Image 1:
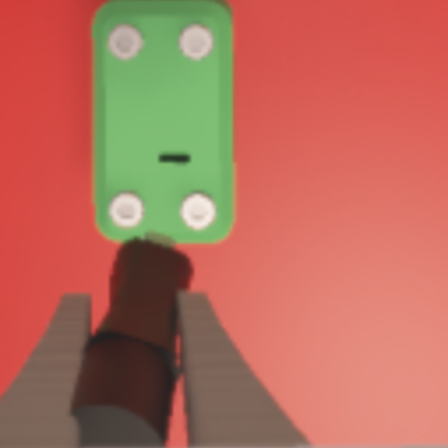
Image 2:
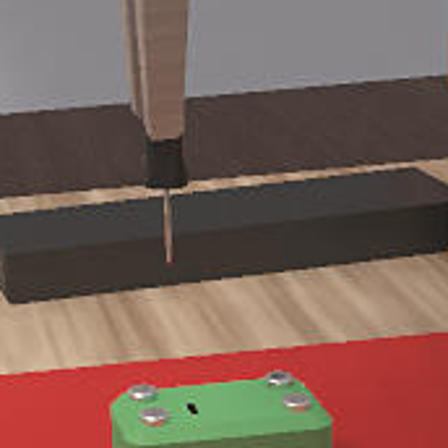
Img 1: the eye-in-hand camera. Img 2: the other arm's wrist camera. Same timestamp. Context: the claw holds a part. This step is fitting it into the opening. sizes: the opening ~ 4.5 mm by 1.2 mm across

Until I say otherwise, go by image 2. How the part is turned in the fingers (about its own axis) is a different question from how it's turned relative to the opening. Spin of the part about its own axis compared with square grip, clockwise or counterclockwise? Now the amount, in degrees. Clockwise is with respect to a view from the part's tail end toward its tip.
Unclear from this view: somewhere between 33 degrees clockwise and 3 degrees clockwise. A closer look or another angle would help.

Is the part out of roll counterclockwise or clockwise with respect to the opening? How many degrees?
Can't tell exactly from this view: probably between 26 degrees clockwise and 4 degrees counterclockwise. I'd look again from closer, or from another side.

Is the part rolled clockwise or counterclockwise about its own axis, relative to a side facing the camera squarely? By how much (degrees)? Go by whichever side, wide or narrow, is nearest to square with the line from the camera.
Can't tell exactly from this view: somewhere between 31 degrees clockwise and 20 degrees counterclockwise. I'd look again from closer, or from another side.
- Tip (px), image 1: (160, 235)
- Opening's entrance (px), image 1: (174, 158)
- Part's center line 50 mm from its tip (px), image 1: (114, 432)
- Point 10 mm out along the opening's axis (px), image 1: (169, 176)
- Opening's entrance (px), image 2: (192, 408)
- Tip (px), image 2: (169, 261)
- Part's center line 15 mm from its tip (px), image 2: (166, 173)
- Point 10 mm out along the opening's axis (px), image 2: (190, 352)
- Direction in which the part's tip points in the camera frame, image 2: [0.08, 0.96, 0.26]
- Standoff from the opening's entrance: 26.1 mm
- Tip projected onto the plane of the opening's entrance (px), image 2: (175, 410)
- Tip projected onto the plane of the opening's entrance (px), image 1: (174, 178)

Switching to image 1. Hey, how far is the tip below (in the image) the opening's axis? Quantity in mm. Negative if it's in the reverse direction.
2.9

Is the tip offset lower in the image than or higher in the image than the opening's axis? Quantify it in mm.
Lower, 2.9 mm
